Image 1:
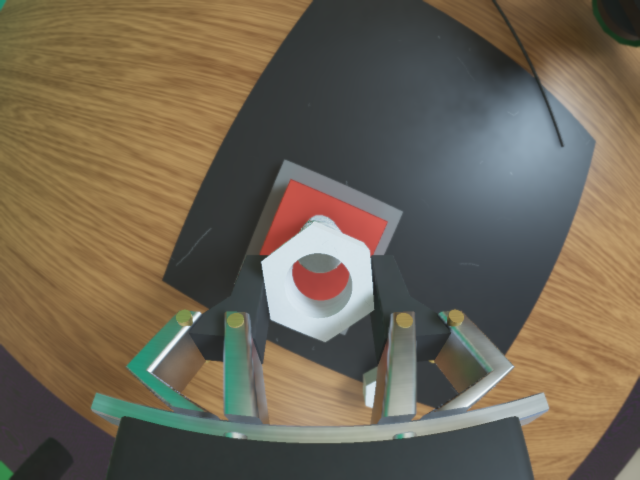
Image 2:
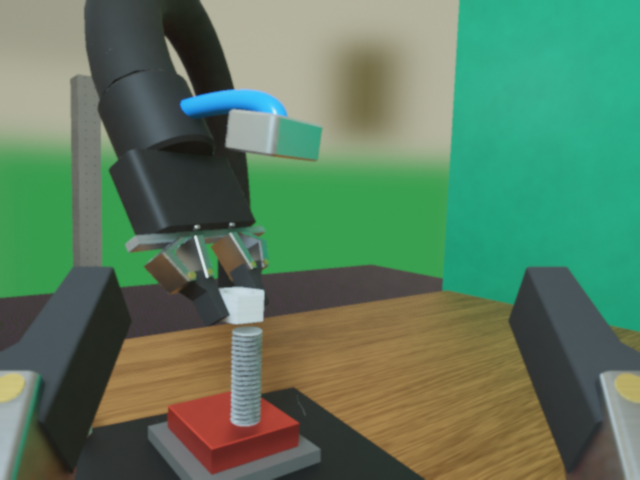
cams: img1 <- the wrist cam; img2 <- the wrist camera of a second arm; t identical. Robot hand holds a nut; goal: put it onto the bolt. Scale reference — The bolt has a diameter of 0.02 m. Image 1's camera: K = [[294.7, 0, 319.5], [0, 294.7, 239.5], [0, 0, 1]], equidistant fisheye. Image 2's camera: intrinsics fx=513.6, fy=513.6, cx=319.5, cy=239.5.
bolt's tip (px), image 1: (320, 248)
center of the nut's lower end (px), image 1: (320, 273)
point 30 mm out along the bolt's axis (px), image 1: (320, 265)
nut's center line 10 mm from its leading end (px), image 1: (319, 280)
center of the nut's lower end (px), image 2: (237, 317)
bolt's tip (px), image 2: (247, 330)
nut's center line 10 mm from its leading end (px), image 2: (238, 302)
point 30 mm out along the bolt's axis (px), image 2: (248, 284)
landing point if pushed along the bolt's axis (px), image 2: (237, 328)
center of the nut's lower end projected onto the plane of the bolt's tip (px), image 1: (320, 268)
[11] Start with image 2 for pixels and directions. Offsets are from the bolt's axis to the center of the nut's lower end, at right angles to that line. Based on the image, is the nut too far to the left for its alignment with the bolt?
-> Yes
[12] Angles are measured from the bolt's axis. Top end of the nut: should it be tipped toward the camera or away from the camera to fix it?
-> toward
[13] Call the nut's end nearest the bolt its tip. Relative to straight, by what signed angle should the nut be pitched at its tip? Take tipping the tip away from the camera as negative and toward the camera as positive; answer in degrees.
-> -2°
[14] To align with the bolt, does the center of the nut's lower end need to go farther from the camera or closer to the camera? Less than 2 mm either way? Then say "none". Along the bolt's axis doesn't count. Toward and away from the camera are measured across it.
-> closer
